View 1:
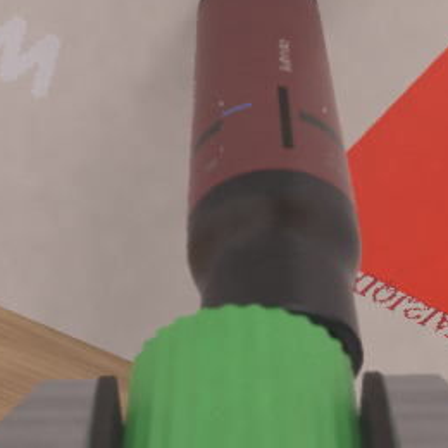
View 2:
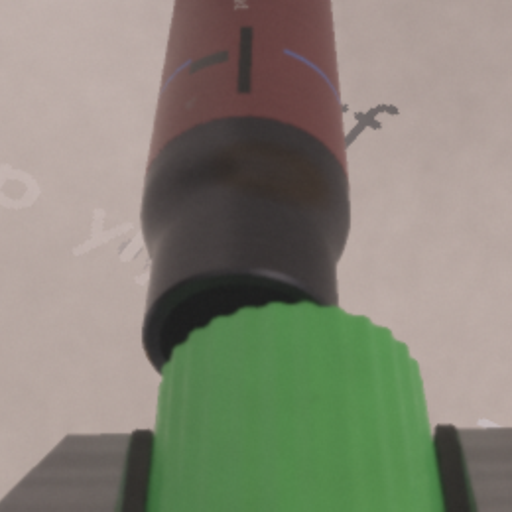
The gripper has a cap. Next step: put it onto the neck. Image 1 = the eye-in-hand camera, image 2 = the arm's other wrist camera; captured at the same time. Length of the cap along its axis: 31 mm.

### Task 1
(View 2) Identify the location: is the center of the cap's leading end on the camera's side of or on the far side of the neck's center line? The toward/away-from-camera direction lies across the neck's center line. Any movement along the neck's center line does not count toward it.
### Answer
far side
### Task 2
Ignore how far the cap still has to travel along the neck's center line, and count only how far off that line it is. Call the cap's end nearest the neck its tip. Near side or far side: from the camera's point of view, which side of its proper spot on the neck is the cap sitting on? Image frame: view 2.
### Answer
Far side
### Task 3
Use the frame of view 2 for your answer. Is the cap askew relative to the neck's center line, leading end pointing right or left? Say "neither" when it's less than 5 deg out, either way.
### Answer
neither
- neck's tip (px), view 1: (281, 363)
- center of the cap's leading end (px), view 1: (241, 382)
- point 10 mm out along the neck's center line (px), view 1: (286, 442)
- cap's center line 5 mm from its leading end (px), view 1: (241, 422)
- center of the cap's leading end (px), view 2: (290, 393)
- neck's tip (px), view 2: (241, 343)
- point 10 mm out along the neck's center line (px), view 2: (238, 432)
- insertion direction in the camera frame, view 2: [0.00, -0.53, 0.85]
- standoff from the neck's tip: 4 mm
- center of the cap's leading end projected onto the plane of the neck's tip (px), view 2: (290, 358)
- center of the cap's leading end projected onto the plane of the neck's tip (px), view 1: (240, 351)
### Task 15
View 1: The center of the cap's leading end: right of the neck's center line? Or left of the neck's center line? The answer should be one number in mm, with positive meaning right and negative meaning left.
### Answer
-5
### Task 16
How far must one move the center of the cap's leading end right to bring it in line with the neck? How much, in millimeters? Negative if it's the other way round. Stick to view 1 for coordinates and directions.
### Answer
5
